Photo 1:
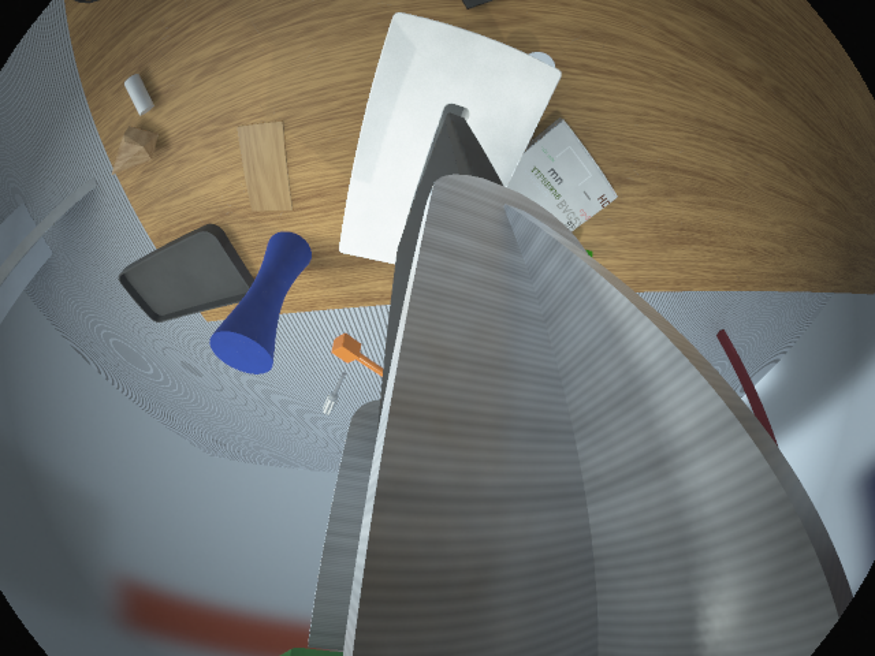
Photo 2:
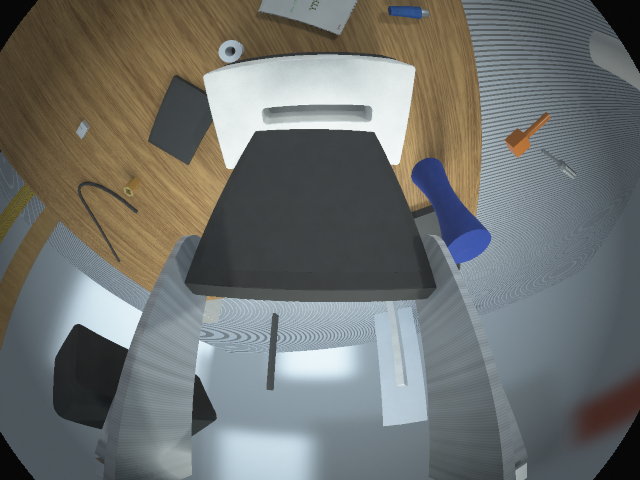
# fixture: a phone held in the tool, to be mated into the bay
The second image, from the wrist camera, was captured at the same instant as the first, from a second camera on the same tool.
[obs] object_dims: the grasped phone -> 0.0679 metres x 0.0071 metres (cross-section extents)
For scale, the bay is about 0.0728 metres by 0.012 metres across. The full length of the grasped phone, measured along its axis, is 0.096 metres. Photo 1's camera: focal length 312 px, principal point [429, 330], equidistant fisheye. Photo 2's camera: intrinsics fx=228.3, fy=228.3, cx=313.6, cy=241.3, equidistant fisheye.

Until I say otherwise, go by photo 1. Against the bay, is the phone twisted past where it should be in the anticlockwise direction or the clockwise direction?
clockwise
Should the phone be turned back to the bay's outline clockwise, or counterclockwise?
counterclockwise
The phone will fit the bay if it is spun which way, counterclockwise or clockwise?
counterclockwise
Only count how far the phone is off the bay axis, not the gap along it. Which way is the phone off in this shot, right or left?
It's off to the left.
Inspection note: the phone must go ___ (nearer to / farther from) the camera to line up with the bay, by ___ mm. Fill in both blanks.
Farther from, 2.8 mm
